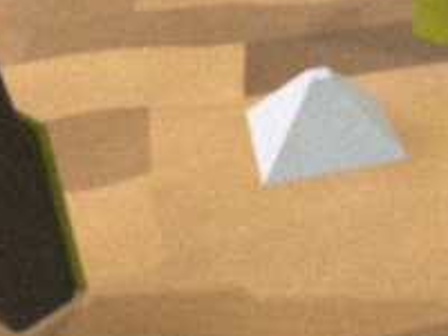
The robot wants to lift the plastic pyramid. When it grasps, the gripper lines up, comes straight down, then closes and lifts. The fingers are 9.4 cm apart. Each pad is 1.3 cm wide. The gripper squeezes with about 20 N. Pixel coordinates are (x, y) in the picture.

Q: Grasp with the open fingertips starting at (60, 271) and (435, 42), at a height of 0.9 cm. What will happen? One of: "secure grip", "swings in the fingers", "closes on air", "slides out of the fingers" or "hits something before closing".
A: slides out of the fingers
